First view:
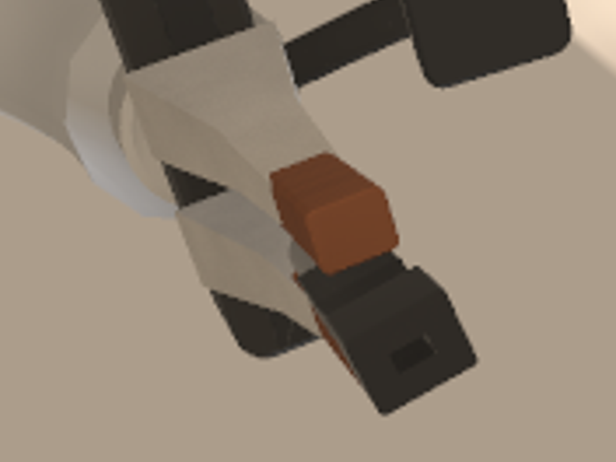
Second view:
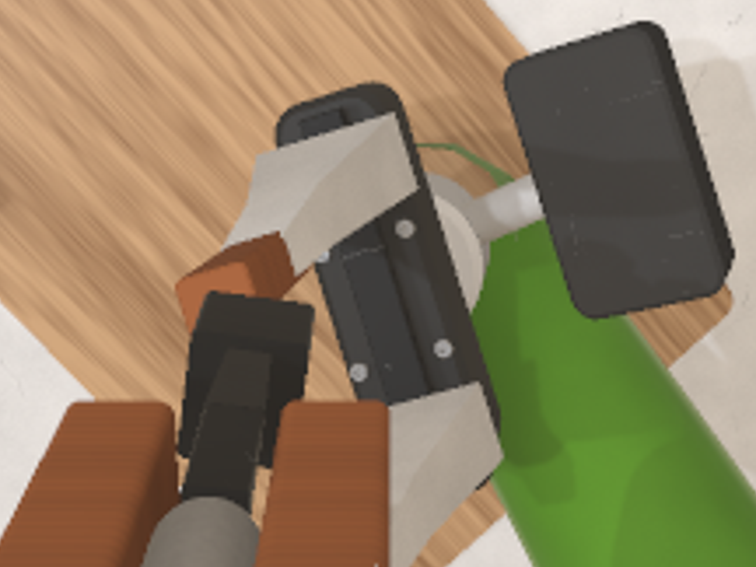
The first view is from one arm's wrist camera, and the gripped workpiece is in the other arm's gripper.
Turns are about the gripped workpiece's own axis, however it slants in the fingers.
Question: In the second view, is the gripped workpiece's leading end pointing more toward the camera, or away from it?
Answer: away
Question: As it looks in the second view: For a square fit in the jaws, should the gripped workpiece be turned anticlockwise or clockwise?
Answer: anticlockwise
